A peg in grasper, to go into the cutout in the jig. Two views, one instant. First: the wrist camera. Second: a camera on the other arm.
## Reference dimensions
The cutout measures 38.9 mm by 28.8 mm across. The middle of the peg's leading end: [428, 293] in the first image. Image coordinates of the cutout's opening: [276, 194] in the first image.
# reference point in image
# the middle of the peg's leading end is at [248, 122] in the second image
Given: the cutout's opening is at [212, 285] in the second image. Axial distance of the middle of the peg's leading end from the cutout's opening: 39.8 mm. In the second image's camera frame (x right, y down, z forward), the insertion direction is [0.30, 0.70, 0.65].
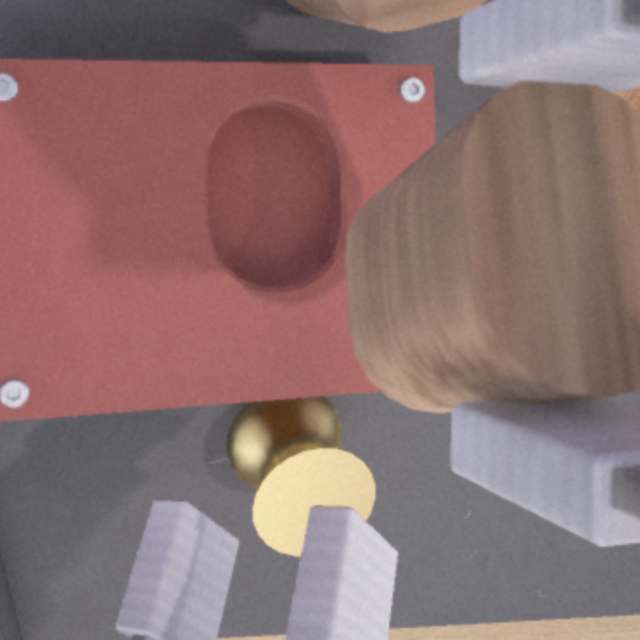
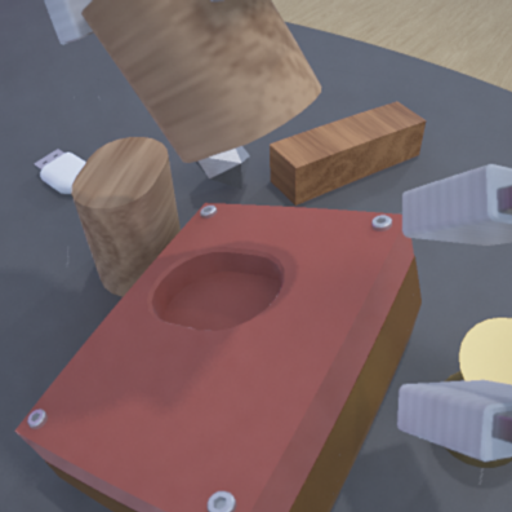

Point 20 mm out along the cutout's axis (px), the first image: [304, 189]
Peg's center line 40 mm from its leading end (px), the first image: [573, 231]
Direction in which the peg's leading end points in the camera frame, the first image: [-0.20, 0.24, 0.95]
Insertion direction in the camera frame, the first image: [-0.22, -0.01, 0.98]
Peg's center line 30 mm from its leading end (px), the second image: [176, 10]
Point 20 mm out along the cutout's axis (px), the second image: [184, 226]
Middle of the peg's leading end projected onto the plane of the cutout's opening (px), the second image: [295, 256]
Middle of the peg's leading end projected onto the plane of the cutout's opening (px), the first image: [344, 279]

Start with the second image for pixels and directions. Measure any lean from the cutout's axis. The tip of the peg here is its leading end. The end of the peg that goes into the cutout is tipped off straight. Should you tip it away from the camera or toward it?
away

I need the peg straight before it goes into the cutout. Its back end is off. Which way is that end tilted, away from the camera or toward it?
Away from the camera.

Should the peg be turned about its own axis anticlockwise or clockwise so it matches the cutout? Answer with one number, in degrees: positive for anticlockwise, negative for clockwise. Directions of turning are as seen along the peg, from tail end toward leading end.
3.1

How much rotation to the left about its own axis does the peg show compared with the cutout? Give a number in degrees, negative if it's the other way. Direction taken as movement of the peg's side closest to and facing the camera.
3.1

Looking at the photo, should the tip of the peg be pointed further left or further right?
It should be pointed further left.

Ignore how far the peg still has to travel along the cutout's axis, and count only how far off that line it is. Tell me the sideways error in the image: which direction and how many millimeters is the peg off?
Right, 23.1 mm

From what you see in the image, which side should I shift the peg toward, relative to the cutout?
The left

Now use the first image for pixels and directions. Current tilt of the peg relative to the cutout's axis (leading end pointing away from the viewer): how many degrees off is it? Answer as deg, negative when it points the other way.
1.0
